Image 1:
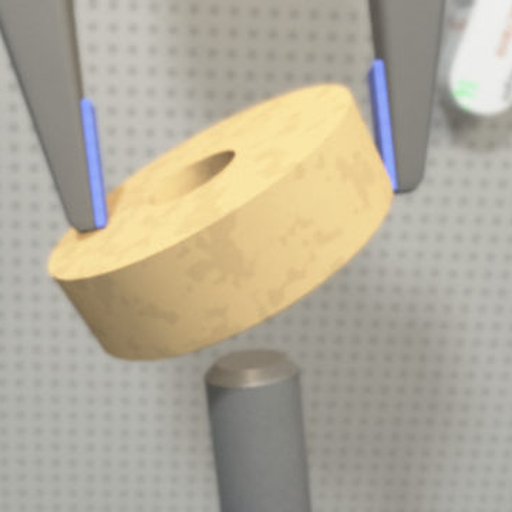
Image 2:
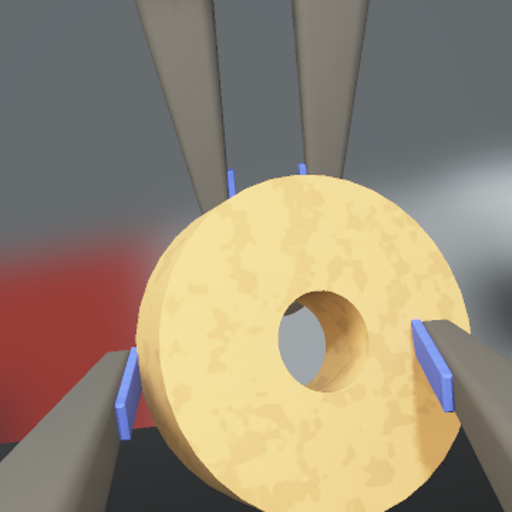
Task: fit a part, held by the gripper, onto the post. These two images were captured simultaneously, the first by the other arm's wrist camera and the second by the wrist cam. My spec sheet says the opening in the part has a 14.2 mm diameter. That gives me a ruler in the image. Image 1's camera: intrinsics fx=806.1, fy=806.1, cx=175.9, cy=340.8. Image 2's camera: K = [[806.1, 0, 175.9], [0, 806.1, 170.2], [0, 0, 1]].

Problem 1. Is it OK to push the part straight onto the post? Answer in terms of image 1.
No. Swing the part's back end 22° right and 12° away from the camera, pivoting on its leading end. Shift the part 8.7 mm towards the camera. Then push it straight on.
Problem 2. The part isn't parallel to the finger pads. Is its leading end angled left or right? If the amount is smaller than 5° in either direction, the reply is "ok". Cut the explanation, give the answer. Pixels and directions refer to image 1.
right
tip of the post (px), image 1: [249, 359]
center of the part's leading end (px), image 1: [238, 258]
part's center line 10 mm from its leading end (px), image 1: [205, 201]
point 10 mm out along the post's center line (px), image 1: [242, 290]
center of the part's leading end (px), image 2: [284, 344]
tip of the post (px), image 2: [277, 279]
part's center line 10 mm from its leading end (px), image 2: [312, 341]
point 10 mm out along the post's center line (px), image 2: [279, 286]
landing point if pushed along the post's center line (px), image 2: [282, 329]
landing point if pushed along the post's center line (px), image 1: [247, 342]
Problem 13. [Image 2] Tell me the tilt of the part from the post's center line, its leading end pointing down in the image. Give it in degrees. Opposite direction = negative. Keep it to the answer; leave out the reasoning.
13
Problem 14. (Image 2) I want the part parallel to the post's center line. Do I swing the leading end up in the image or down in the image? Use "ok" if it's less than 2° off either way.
up
